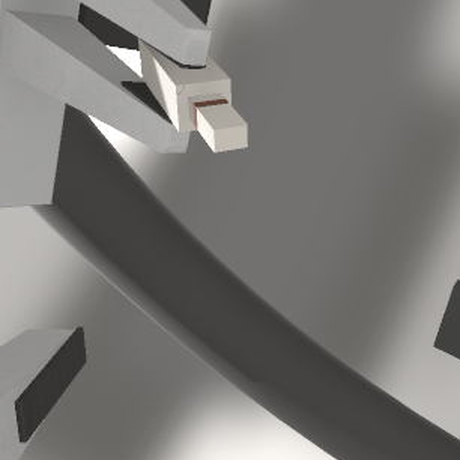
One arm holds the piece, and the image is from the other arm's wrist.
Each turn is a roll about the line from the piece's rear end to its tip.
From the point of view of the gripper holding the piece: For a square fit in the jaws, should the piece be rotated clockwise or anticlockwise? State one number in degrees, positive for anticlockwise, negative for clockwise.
15

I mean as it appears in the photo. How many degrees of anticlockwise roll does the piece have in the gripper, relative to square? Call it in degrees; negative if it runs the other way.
15
